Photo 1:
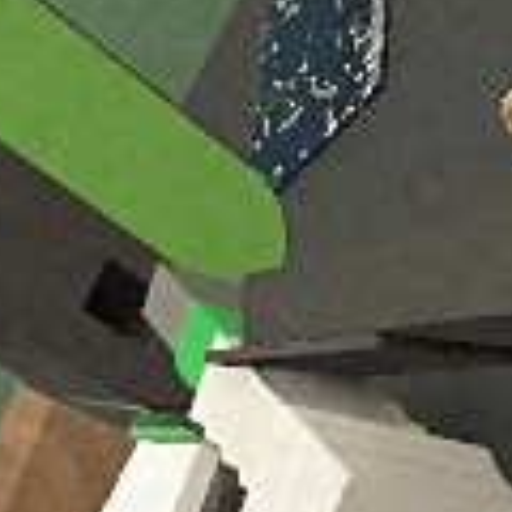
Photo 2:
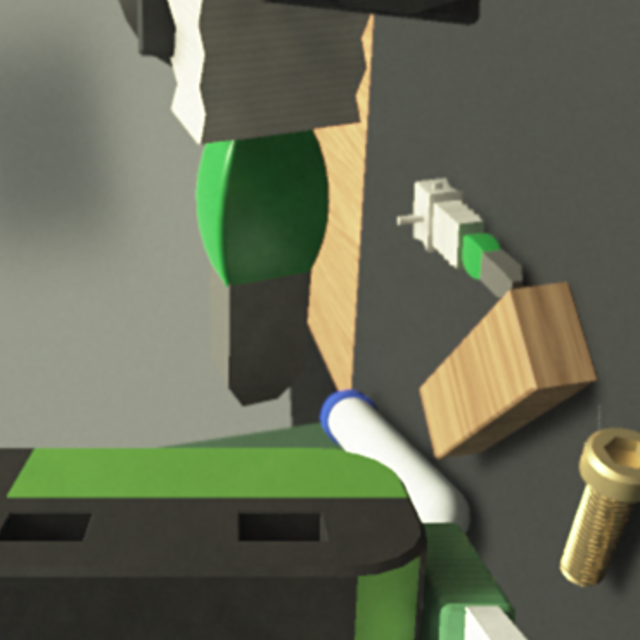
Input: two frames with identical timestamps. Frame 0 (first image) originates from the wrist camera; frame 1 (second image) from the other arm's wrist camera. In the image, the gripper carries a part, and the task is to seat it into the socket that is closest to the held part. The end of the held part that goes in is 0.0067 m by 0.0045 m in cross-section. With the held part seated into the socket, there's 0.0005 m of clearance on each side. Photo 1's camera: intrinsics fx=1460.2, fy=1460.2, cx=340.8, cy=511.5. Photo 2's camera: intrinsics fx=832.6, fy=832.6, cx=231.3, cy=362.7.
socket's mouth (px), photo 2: (281, 525)
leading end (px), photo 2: (256, 395)
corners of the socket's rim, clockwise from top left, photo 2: (239, 512), (320, 512), (327, 540), (239, 540)
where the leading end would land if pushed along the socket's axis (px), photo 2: (254, 522)

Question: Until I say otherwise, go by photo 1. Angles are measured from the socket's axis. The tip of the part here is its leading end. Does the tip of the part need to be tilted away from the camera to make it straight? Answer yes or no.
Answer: no
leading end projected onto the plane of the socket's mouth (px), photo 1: (111, 285)

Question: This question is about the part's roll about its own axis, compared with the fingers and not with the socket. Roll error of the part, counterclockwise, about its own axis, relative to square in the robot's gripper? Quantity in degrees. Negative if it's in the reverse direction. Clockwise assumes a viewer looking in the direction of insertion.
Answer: -9.2

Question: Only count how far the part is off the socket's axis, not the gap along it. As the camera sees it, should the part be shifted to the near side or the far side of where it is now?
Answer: the far side
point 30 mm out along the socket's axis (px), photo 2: (288, 188)

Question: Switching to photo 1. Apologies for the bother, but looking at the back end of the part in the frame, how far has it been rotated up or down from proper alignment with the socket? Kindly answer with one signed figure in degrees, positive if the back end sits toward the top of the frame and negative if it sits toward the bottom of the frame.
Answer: -18.1°

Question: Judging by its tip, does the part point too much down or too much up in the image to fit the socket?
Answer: up
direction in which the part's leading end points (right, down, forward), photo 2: [-0.01, 0.79, 0.62]

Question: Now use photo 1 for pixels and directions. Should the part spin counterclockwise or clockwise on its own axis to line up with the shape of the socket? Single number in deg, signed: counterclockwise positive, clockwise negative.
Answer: -19.5

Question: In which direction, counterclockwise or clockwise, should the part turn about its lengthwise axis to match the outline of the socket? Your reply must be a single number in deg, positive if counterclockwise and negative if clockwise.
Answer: -19.5
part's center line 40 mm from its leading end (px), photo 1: (357, 480)
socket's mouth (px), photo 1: (128, 305)
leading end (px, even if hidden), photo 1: (175, 284)
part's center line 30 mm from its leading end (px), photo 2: (267, 40)

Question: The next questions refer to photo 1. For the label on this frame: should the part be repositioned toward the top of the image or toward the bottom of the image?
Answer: Bottom

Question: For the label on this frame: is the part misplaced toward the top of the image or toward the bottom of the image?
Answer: Top

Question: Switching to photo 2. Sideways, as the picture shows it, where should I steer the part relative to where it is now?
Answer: Further right
